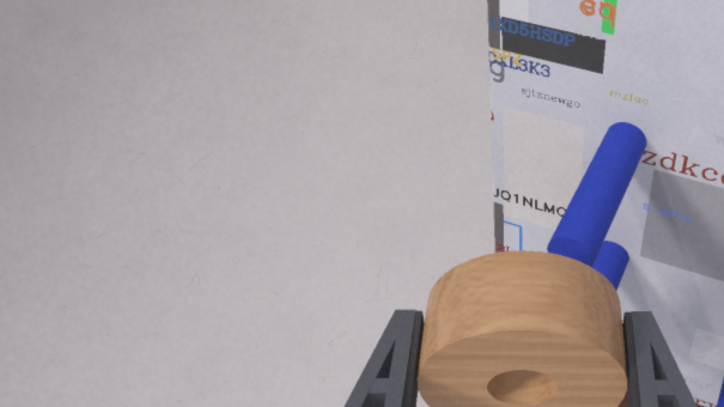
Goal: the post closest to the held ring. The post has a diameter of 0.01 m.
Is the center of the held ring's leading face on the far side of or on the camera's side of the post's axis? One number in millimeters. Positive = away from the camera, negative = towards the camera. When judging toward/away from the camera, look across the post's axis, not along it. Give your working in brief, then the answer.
Leading end at (523, 310), post at (570, 255)
Gap along the axis ≈ 14.9 mm
Pushed straight on, it lands at (551, 255)
Its miss has a component of 8.0 px away from the camera
Scale that way ≈ 3.11 px/mm
Offset = 8.0 / 3.11 = 2.6 mm
Answer: 2.6
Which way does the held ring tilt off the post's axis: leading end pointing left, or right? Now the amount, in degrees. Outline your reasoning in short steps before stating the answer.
Leading end at (523, 310)
10 mm back along its center line: (523, 356)
If it were straight, that would be at (502, 351)
The difference has a component of 20.3 px right
At about 5.55 px/mm, that's 20.3 / 5.55 = 3.7 mm
Its back end leans asin(3.7 / 10) = 22° that way, so its leading end points left
Answer: Left, 22°
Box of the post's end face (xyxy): [547, 237, 593, 272]
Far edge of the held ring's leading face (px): (502, 358)
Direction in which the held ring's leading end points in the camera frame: [0.00, -0.71, 0.71]
